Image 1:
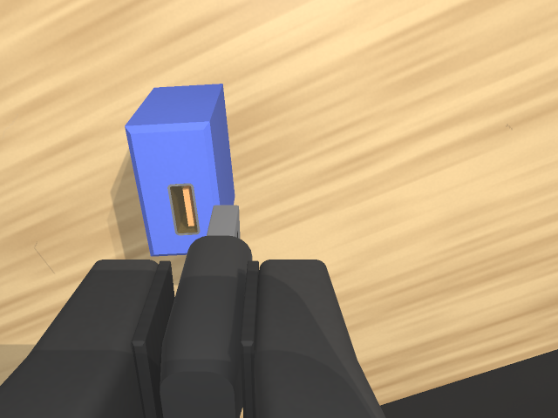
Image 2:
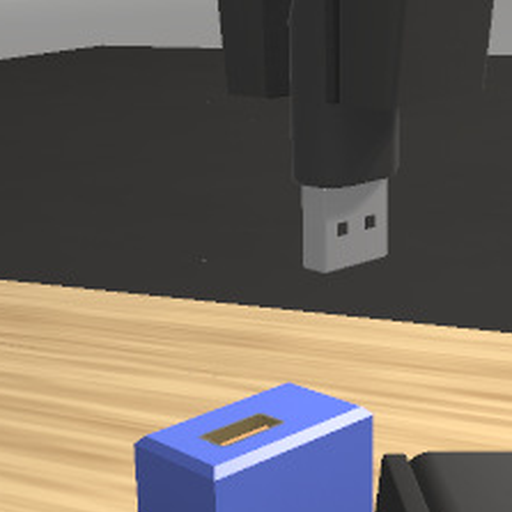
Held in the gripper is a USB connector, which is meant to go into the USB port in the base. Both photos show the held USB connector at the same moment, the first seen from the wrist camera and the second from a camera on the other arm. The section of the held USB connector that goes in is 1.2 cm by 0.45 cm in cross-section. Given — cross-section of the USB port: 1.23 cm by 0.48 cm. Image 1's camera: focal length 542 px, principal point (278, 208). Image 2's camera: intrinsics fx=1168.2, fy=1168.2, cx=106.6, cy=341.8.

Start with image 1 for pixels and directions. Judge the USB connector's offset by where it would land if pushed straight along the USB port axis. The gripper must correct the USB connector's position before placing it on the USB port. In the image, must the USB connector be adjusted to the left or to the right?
To the left

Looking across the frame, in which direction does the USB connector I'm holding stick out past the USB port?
To the right.

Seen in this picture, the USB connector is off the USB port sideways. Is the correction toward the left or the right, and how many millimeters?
Toward the left, 10 mm

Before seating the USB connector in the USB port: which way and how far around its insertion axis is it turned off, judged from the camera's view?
clockwise 3°

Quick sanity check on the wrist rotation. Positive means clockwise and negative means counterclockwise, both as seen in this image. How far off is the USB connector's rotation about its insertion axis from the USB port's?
3°

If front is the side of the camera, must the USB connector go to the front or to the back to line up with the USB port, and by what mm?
To the back, 12 mm.

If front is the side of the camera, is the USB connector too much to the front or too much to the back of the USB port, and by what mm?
Too much to the front, 12 mm.

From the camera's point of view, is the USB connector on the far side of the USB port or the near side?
The near side
